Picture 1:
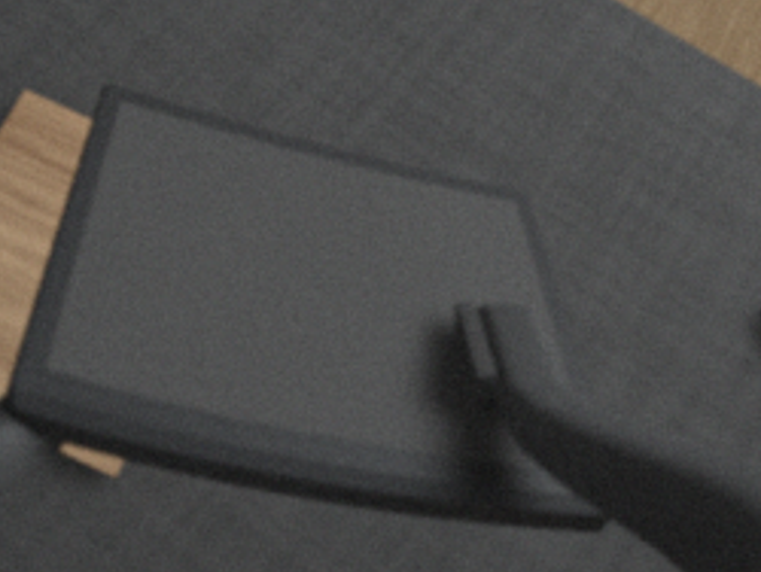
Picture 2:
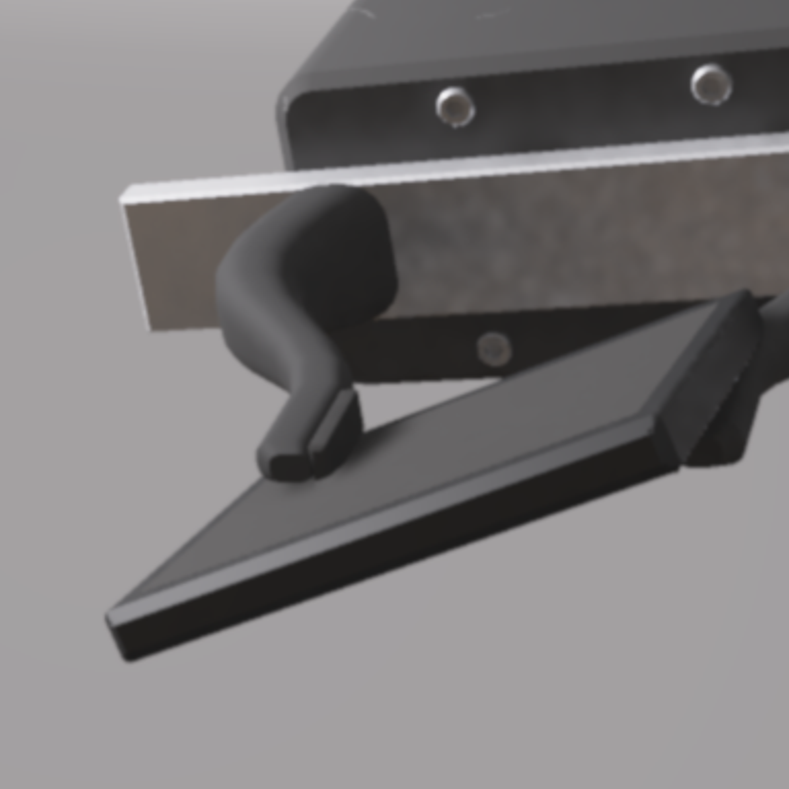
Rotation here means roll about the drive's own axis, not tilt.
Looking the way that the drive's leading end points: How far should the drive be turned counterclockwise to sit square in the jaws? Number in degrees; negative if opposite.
18
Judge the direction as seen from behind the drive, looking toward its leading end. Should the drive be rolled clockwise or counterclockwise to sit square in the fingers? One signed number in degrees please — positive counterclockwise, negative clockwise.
18
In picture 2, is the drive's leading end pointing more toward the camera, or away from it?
Toward
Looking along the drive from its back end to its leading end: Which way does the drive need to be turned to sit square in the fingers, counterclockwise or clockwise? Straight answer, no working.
Counterclockwise
